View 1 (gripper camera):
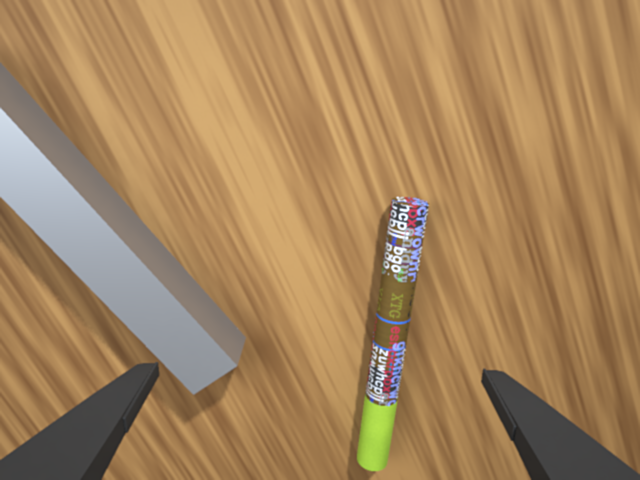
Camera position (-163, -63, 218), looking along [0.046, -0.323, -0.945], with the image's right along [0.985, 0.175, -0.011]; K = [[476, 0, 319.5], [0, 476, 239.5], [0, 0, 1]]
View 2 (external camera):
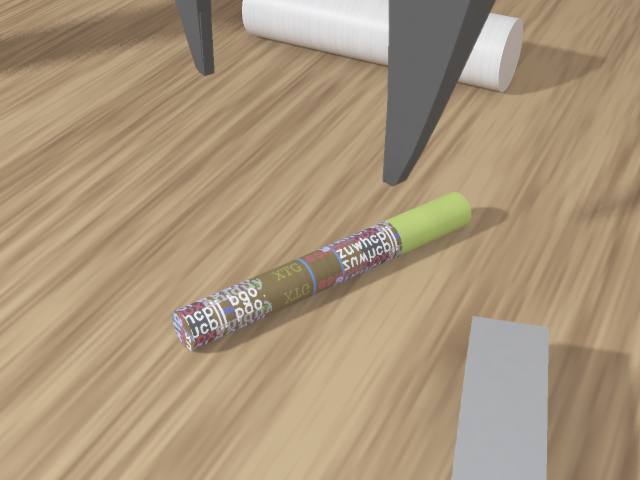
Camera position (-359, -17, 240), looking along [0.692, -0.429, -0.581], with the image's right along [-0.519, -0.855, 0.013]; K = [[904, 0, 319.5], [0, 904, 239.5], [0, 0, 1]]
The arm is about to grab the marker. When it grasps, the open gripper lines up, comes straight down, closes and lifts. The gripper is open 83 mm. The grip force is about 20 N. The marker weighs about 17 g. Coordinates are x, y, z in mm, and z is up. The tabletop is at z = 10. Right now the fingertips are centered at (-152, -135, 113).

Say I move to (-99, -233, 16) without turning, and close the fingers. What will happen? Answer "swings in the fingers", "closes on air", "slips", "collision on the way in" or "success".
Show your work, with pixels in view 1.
Open fingertips: (309, 435) and (469, 438)
Their height above the table: 6 mm
Way in: clear.
The fingers overlap it by 10 mm from their tips.
Width at the pads: 15 mm
Once gripped, the pads press on it head-on.
Weight: about 17 g
Center of mass: (389, 343), 57 mm horizontally from the middle of where it's gripped
The pads can hold that.
Answer: success
